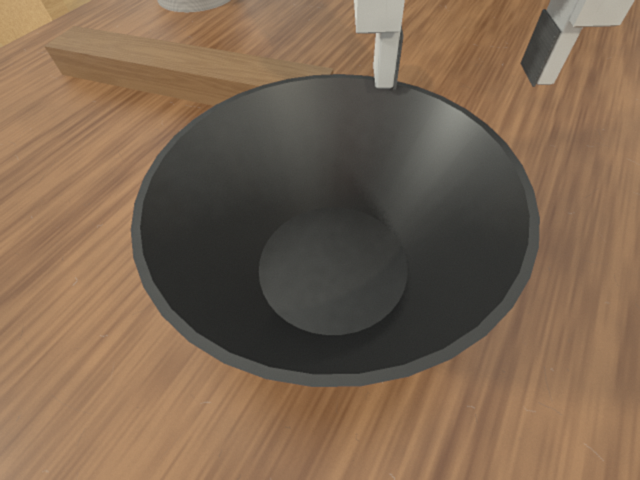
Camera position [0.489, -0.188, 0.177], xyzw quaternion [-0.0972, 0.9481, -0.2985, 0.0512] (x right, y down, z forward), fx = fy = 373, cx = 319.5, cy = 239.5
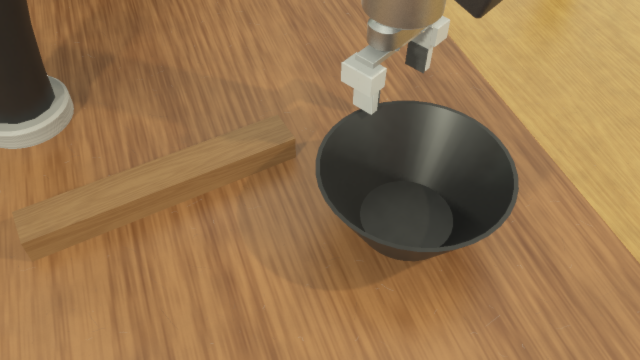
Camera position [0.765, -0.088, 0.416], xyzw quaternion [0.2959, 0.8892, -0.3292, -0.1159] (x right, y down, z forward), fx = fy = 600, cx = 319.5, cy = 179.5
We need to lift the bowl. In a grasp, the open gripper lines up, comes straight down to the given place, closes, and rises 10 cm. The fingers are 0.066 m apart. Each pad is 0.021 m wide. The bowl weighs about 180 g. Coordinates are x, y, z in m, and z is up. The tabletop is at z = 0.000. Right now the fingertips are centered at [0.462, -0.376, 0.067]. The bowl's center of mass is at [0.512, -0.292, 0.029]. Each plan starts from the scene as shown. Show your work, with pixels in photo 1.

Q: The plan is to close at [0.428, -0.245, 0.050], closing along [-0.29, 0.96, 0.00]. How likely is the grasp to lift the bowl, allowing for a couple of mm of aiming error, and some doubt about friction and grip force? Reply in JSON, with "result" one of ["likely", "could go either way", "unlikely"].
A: Open fingertips: [510, 266] and [596, 464]
Their height above the table: 0.050 m
Way in: a finger hits the bowl at [524, 243].
Answer: {"result": "unlikely"}

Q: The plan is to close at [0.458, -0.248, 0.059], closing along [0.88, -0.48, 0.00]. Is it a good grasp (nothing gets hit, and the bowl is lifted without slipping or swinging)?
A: Open fingertips: [382, 259] and [564, 378]
Their height above the table: 0.059 m
Way in: clear.
The fingers overlap it by 0.007 m from their tips.
Width at the pads: 0.010 m
Once gripped, the pads press on it about 20° from head-on.
Weight: about 180 g
Center of mass: [331, 236], 0.076 m horizontally from the middle of where it's gripped
That's more twist than the pads can resist.
Answer: No
